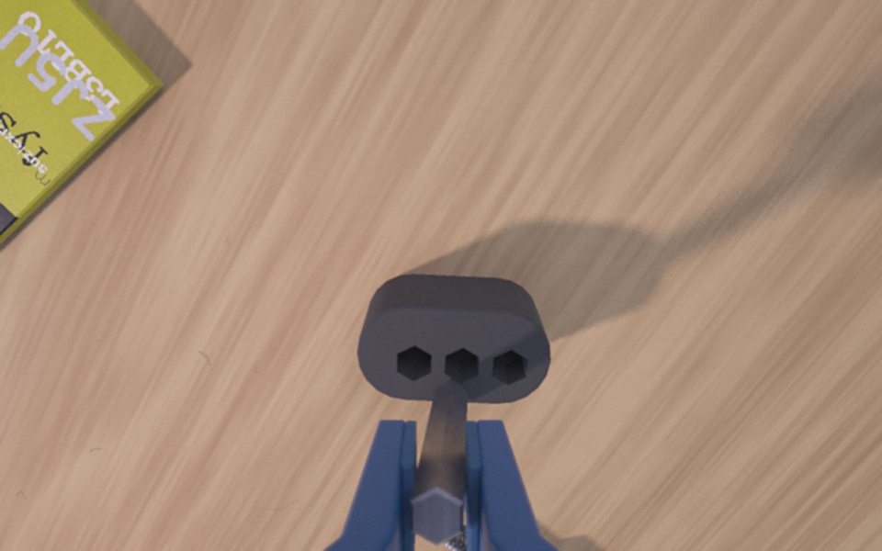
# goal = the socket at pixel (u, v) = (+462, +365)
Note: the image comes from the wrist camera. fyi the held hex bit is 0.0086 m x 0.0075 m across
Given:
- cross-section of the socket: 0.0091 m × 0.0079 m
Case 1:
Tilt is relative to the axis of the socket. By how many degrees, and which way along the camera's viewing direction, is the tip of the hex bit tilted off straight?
13.6° away from the camera
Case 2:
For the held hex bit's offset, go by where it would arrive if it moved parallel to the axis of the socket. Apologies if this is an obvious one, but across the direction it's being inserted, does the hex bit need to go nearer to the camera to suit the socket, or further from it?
nearer
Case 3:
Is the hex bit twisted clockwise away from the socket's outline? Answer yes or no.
No
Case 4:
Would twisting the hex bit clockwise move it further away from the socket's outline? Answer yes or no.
No
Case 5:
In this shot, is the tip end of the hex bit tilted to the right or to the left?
It's tilted to the right.
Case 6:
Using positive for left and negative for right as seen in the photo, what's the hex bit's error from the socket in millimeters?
+2.7 mm
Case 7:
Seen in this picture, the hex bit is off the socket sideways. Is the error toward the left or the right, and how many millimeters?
Toward the left, 2.7 mm
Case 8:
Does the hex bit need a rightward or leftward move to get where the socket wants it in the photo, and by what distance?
Rightward, 2.7 mm
